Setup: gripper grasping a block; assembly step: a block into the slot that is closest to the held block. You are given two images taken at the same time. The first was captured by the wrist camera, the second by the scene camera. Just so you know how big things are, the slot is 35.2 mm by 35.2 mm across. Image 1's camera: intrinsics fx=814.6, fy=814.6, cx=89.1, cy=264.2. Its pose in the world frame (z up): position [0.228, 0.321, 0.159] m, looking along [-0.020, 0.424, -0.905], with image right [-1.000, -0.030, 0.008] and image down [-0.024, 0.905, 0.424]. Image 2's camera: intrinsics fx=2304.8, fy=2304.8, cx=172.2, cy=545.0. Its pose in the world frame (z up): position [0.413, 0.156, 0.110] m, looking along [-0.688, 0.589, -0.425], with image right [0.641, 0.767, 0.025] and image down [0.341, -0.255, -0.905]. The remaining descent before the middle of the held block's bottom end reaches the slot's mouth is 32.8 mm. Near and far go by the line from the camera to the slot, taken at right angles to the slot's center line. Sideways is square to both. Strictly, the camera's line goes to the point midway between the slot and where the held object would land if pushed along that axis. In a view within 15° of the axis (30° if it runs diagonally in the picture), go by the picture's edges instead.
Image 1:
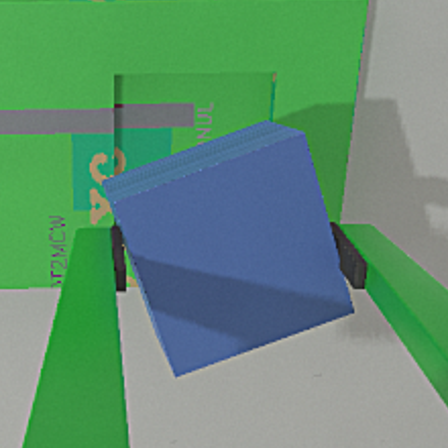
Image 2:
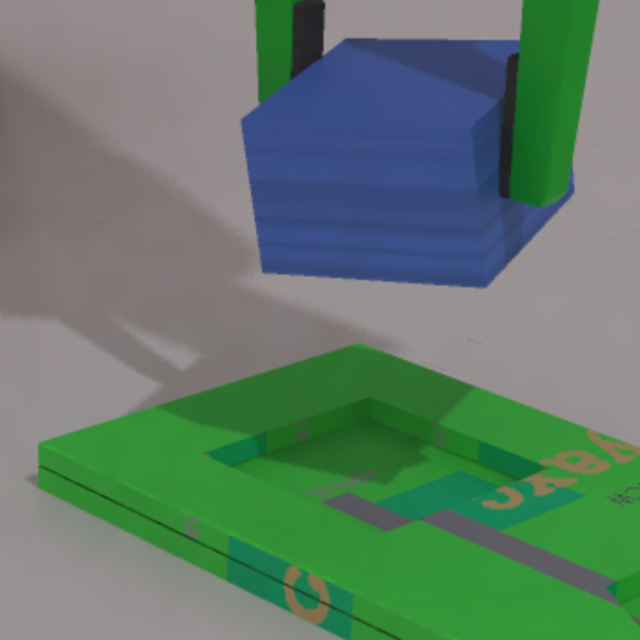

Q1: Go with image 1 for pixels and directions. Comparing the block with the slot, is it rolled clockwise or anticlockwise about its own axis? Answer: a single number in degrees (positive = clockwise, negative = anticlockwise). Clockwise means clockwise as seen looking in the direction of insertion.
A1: -19
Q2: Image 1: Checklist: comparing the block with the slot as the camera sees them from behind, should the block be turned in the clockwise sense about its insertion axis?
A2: Yes
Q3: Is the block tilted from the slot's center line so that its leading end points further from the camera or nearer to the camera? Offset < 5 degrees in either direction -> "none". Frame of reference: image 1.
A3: further
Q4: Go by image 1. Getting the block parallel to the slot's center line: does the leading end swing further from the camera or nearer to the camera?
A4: nearer
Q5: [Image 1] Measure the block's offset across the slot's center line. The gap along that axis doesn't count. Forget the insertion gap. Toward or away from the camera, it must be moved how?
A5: Toward the camera
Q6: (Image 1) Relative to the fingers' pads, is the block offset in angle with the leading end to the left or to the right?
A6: left
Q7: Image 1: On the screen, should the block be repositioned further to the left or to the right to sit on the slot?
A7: It should be repositioned further to the right.
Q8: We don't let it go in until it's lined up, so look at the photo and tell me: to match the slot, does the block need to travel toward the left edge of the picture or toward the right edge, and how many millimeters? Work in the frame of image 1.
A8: Toward the right edge, 2.6 mm
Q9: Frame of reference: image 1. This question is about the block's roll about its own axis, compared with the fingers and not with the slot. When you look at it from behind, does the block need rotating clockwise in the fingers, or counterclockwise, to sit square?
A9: clockwise
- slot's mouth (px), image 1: (192, 151)
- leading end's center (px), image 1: (209, 230)
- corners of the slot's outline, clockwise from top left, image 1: (114, 74), (276, 72), (263, 222), (113, 224)
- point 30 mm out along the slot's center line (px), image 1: (211, 198)
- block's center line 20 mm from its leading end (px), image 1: (234, 256)
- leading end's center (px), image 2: (420, 233)
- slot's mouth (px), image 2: (375, 460)
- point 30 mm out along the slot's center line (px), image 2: (389, 259)
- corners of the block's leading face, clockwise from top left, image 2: (262, 273), (362, 183), (574, 193), (486, 288)
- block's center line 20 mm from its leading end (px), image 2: (405, 93)
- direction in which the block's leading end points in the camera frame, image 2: [0.15, 0.87, 0.48]
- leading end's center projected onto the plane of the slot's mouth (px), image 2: (404, 452)
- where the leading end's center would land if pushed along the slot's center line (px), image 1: (188, 175)
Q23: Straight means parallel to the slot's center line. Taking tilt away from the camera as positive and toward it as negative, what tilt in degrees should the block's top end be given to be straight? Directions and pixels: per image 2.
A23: +5°
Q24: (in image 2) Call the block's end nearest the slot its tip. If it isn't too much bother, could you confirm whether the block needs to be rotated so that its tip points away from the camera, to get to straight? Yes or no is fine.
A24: No
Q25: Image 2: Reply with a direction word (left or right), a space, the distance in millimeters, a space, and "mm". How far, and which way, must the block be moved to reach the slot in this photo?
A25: left 4.0 mm
